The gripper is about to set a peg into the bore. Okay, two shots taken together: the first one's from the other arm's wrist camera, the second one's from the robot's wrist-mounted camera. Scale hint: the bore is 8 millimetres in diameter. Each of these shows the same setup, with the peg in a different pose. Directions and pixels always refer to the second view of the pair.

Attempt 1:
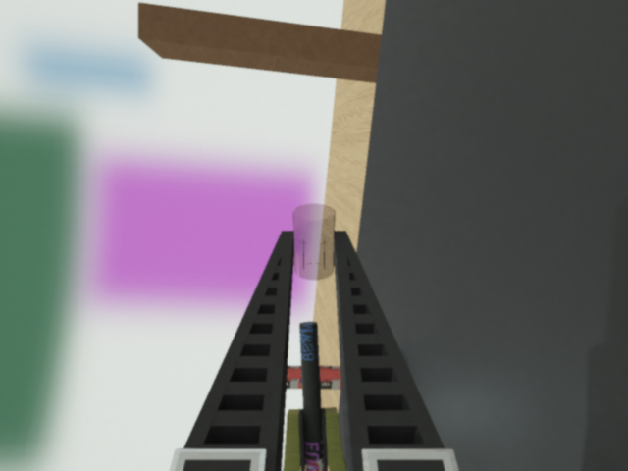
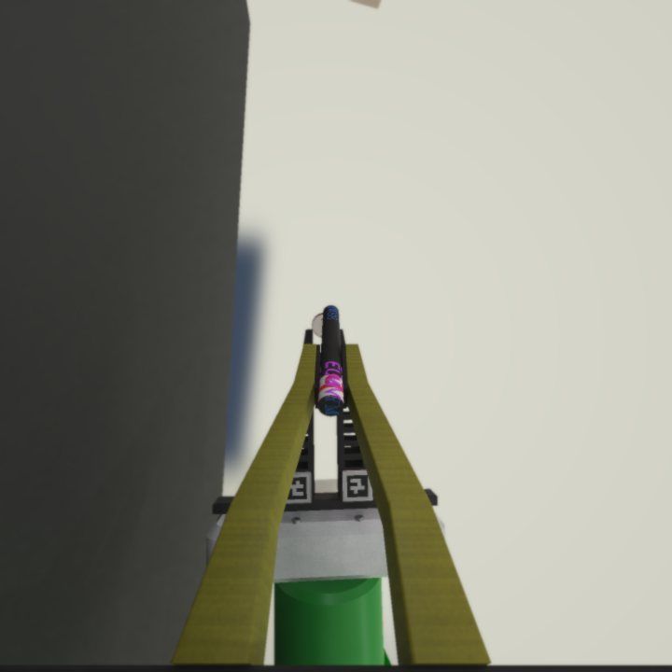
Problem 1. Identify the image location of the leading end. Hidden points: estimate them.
[330, 312]

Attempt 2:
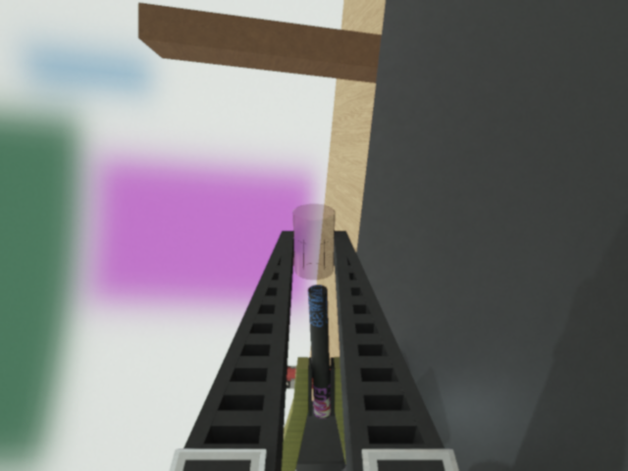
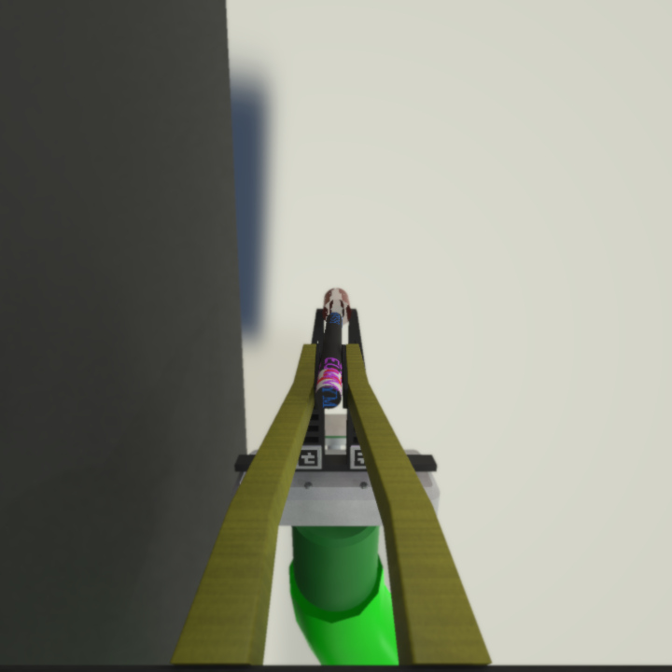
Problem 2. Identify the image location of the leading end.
[334, 319]

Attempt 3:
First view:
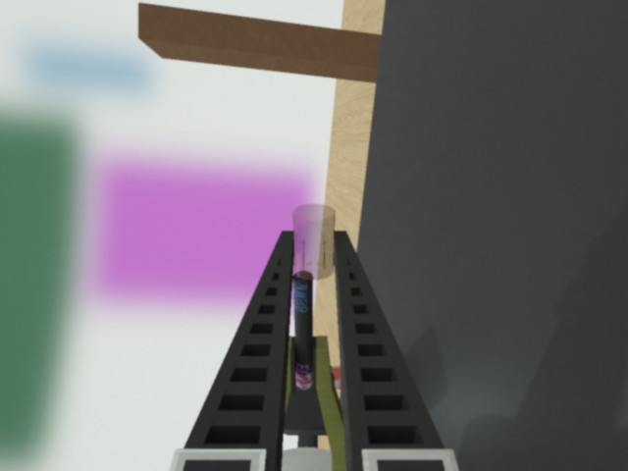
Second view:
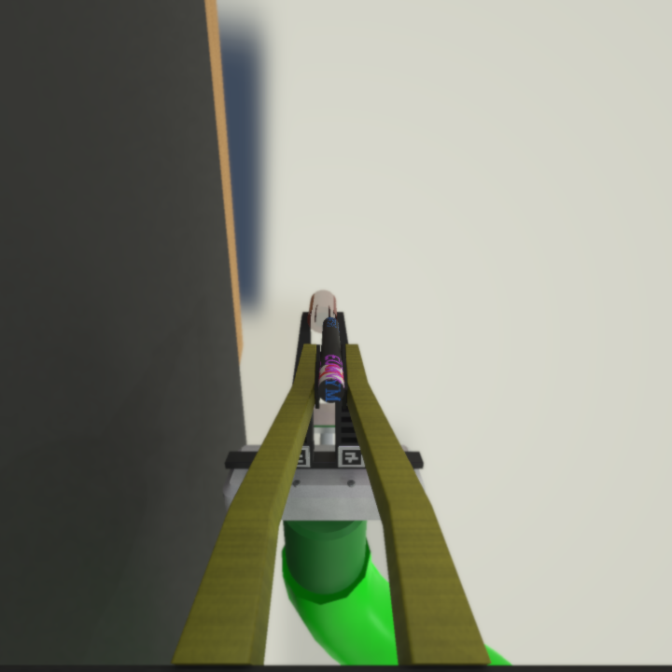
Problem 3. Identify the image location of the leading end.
[330, 324]

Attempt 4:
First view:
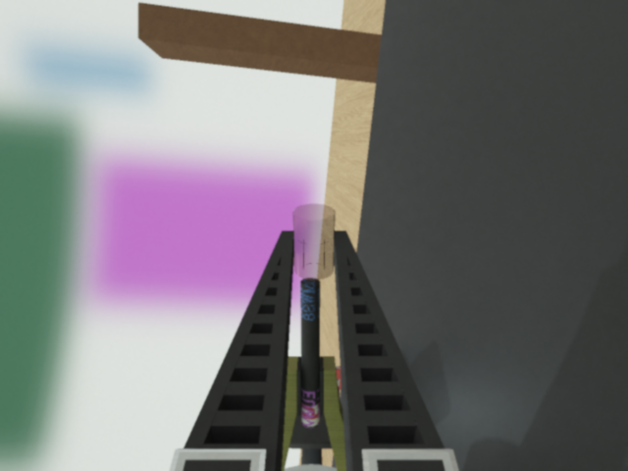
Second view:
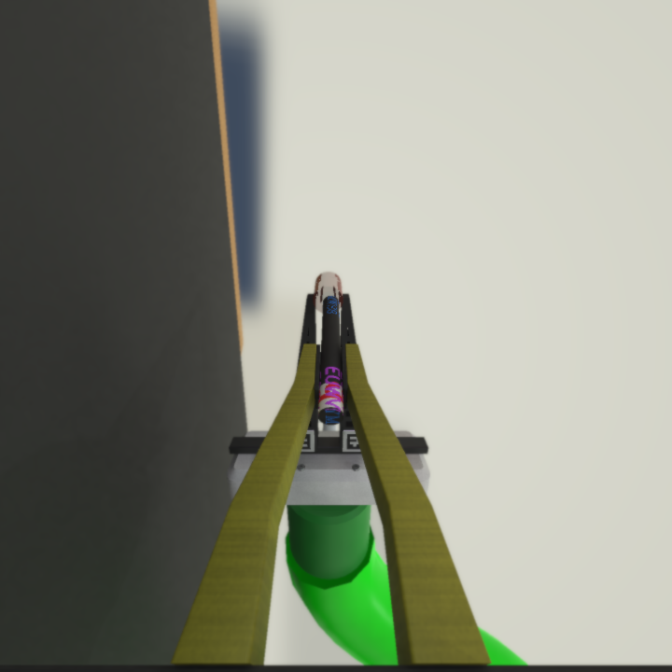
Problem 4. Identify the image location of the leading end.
[330, 302]

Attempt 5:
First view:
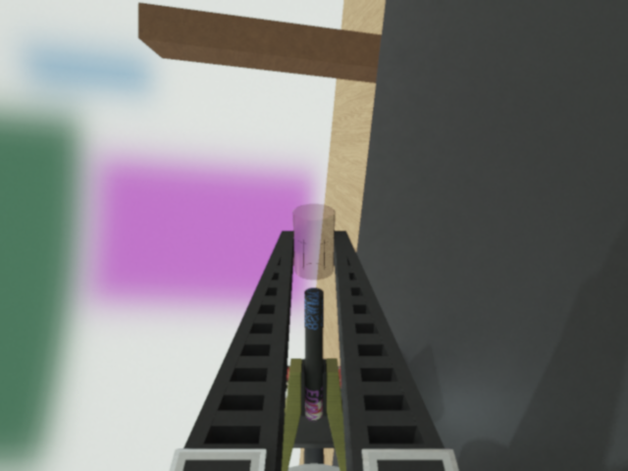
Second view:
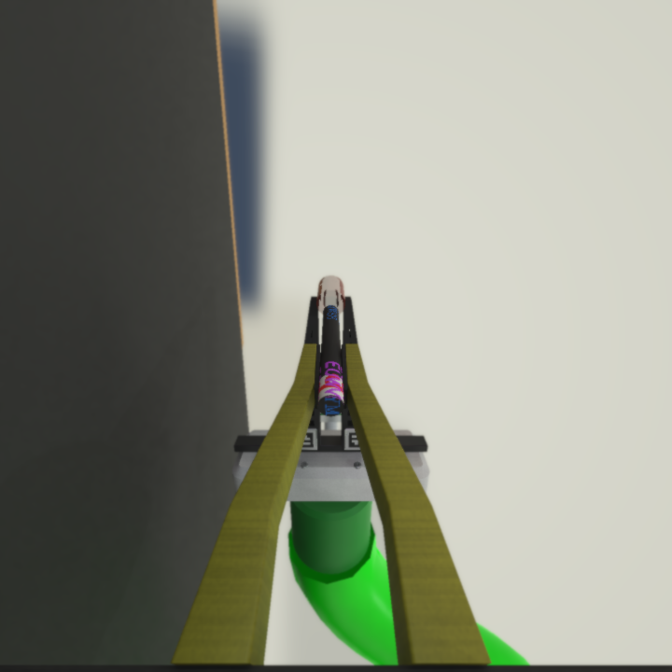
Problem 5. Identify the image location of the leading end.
[330, 312]

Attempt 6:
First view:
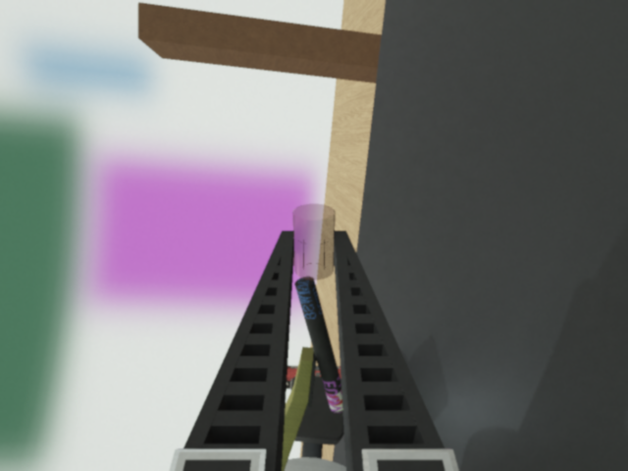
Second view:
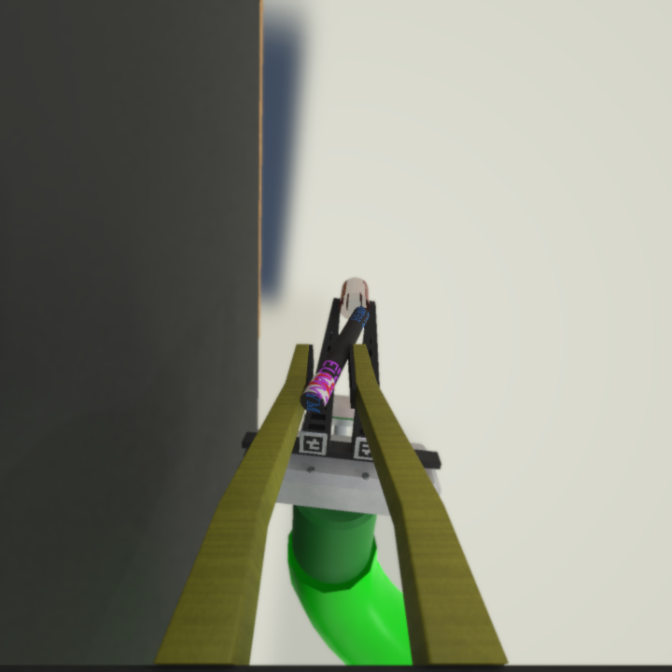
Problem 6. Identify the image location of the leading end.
[361, 313]
